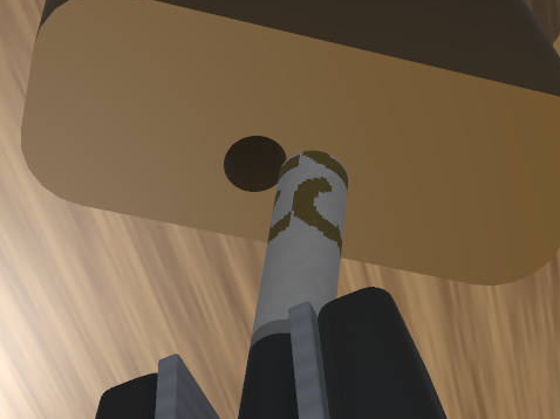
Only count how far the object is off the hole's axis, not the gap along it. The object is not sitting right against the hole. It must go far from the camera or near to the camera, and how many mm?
Far from the camera, by 4.5 mm.

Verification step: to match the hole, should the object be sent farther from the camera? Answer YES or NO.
YES

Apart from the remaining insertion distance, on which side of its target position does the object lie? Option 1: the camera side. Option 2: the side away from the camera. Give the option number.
1

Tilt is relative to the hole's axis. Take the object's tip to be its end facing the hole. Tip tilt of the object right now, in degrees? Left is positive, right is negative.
-10.7°

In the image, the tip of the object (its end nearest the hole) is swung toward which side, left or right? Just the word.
right

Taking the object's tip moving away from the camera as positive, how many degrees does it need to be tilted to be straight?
6.4°

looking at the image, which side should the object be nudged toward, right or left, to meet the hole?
left

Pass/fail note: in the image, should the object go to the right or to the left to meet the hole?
To the left
